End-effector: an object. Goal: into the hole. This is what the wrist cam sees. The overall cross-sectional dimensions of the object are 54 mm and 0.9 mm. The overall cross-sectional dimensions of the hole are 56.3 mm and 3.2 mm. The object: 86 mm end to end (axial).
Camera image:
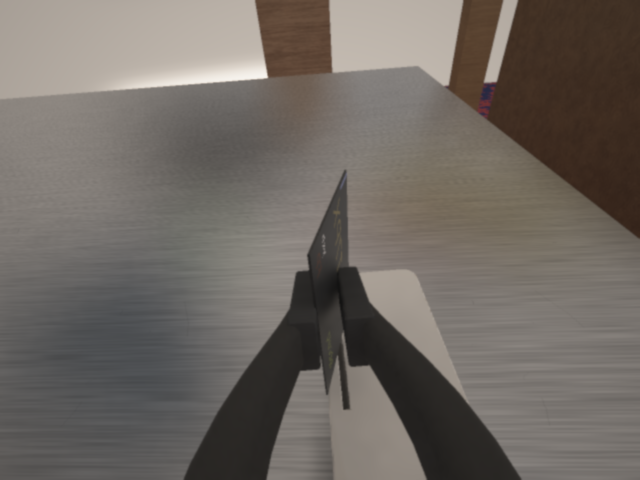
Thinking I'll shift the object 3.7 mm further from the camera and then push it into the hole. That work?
No. That move goes the wrong way. Turn the object 17° anticlockwise, as seen from its upper end. Move the object 3.7 mm nearer to the camera. Then push it straight in.

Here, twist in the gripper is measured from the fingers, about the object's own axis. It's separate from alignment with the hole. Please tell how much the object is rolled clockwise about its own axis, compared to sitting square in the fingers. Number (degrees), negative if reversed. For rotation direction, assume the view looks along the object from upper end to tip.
17
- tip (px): (339, 343)
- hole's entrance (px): (340, 351)
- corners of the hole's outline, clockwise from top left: (333, 308), (338, 308), (350, 408), (343, 409)
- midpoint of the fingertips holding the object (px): (327, 287)
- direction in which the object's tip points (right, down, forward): [0.08, 0.78, 0.62]
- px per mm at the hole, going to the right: 1.9
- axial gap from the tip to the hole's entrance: 1.5 mm
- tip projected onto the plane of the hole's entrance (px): (339, 345)
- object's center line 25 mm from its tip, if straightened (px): (337, 313)
